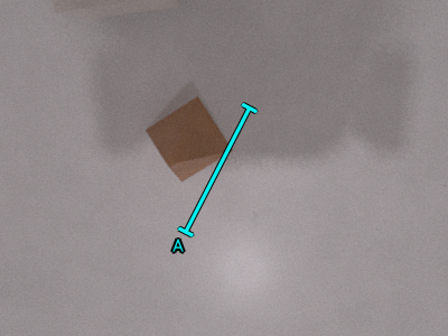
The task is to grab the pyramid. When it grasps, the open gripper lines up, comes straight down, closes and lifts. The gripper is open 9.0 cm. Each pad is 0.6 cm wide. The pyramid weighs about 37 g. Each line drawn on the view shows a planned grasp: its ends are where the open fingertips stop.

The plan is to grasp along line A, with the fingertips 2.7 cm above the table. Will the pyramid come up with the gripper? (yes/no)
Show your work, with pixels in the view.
Open fingertips: (185, 231) and (249, 108)
Way in: clear.
Between the pads: nothing. They close 0.4 cm to the side of it.
Answer: no
